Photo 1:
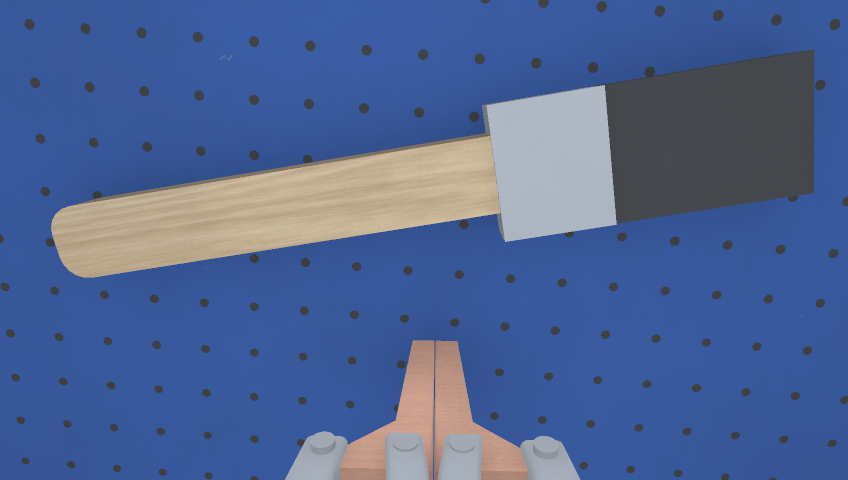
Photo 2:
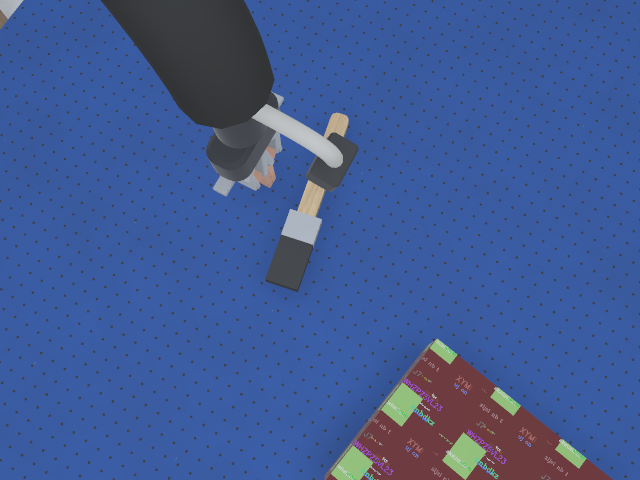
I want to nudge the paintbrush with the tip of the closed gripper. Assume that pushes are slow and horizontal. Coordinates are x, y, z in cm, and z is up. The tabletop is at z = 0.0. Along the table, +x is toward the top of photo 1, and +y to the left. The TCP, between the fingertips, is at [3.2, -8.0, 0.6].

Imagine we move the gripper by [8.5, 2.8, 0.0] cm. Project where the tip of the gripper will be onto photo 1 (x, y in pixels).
[312, 35]

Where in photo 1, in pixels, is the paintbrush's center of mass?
[465, 176]

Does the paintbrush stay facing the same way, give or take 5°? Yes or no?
No
